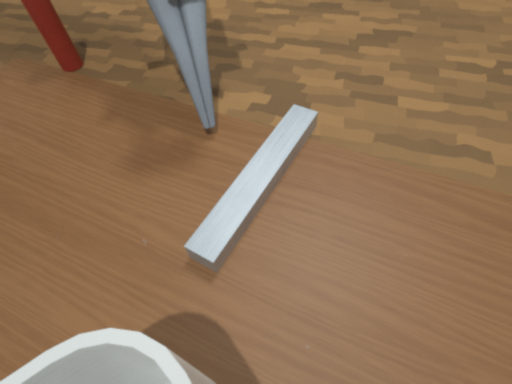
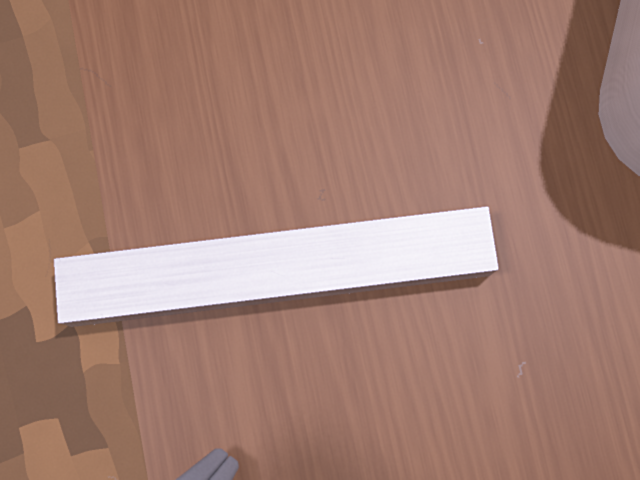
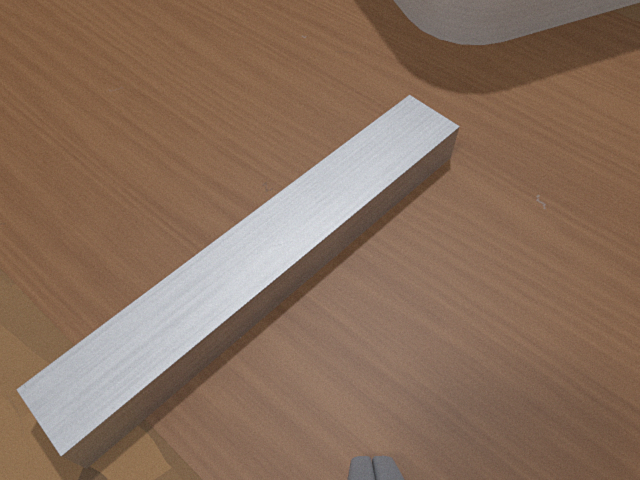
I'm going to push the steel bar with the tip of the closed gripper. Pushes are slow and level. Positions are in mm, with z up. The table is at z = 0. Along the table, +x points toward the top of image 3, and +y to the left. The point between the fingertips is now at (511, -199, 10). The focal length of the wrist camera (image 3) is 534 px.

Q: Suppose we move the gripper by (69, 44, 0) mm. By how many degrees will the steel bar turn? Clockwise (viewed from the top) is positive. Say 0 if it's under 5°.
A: 24

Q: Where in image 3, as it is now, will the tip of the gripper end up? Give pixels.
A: (215, 226)

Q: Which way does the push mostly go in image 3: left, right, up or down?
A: up

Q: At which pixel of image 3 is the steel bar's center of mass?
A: (273, 252)

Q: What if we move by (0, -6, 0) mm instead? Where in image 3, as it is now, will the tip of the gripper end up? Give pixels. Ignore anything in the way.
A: (398, 466)
